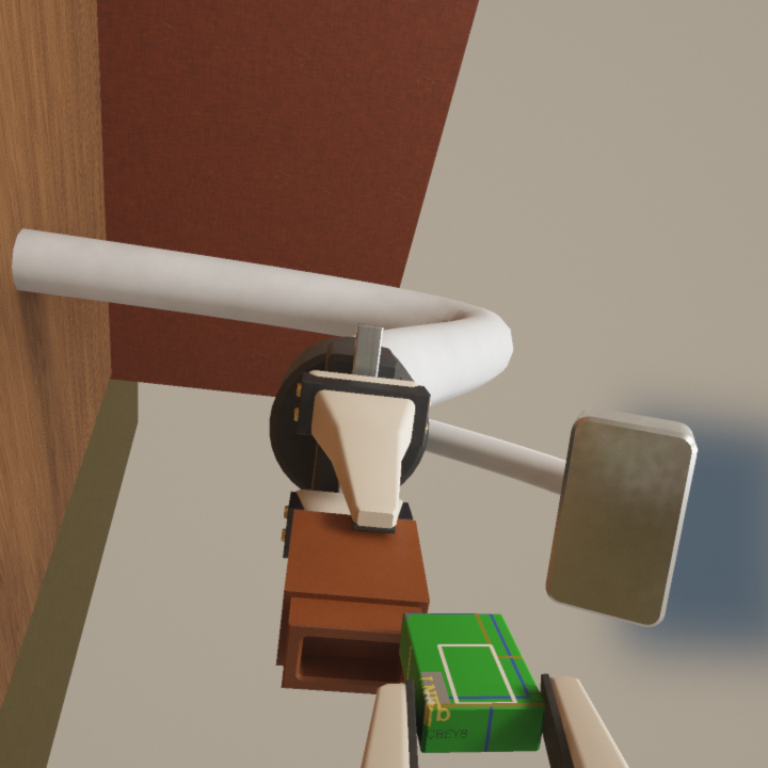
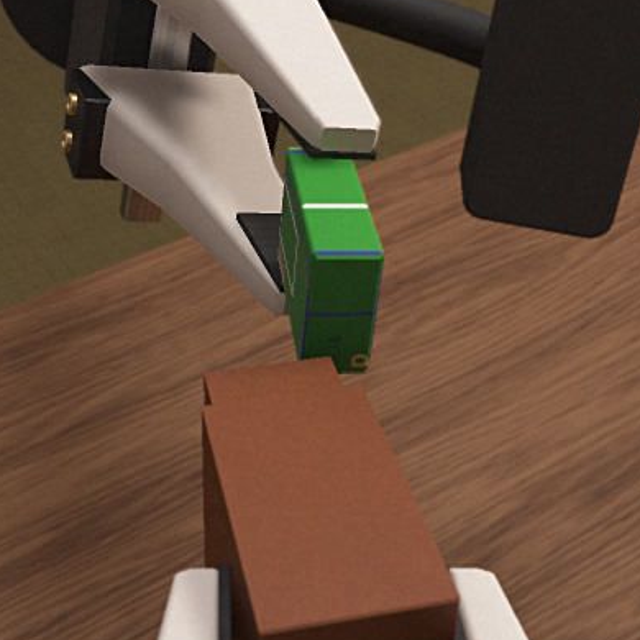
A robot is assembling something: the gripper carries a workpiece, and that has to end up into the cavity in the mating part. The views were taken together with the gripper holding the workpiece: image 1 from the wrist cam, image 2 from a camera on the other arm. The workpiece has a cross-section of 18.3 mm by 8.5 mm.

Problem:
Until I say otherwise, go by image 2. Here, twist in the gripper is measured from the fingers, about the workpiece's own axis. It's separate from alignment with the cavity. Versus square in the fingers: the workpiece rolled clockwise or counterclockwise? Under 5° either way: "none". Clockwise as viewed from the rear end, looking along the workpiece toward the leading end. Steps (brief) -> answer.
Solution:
Across its leading end, its midline runs from (311, 318) to (372, 318)
Square in the fingers, that would run from (311, 315) to (371, 321)
So it's rolled about 8° clockwise
So: clockwise
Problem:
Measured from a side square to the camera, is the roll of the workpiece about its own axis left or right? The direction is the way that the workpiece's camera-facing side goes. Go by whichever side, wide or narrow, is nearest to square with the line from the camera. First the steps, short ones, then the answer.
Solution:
Across its leading end, its midline runs from (311, 318) to (372, 318)
Square to the camera, that would run from (311, 325) to (372, 311)
So it's rolled about 17° right
So: right
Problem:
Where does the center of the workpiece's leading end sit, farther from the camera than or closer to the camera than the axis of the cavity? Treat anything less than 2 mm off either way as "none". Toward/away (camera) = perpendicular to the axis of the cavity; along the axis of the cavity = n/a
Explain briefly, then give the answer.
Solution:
Image 2: leading end at (341, 318), cavity at (265, 444)
Image 1: leading end at (450, 632), cavity at (352, 662)
Let g be the gap along the axis, d the offset away from image 2's camera, and s the offset to the right in image 2
s ≈ 14.0 mm
In image 2 it looks 10.6 mm out along the axis: 0.7 g - 0.71 d + 0.05 s = 10.6
In image 1 it looks 17.7 mm across the axis (right is positive): -0.9 d + 0.44 s = 17.7
Solving: g = 1.1 mm, d = -12.8 mm
So: closer
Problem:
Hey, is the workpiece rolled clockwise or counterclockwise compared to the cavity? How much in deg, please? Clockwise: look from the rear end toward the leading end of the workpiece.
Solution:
counterclockwise, 3°
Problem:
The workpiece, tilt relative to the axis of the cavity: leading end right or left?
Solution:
left
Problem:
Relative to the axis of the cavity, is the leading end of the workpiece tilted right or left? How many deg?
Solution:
left, 7°
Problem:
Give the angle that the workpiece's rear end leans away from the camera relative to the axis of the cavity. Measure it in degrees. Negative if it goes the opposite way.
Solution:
0
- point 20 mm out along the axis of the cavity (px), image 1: (353, 754)
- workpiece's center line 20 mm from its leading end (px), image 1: (476, 708)
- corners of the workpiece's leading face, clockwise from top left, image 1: (405, 614), (498, 614), (493, 650), (401, 650)
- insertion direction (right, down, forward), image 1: [-0.05, -0.36, 0.93]
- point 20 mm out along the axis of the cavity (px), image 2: (233, 343)
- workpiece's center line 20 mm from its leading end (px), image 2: (317, 222)
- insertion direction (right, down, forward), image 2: [0.18, 0.42, -0.89]
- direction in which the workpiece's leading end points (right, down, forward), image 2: [0.06, 0.47, -0.88]
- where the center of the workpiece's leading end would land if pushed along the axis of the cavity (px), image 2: (344, 323)
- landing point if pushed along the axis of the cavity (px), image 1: (449, 628)
